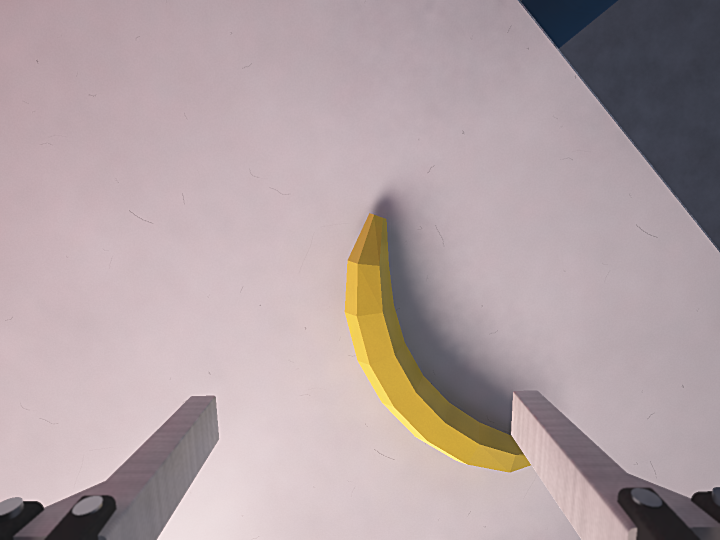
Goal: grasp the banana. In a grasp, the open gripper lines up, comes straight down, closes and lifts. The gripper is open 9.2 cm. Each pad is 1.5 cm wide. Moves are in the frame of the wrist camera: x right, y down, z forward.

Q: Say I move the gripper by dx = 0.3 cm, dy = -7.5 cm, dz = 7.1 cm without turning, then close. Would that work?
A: No.

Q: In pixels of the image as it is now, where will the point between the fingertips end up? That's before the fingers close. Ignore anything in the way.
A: (369, 211)

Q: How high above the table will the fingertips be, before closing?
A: 1.0 cm

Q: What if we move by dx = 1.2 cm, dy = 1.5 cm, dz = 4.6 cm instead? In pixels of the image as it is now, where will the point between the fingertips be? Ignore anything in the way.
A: (390, 409)

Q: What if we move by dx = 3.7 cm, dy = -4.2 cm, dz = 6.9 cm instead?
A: (436, 277)
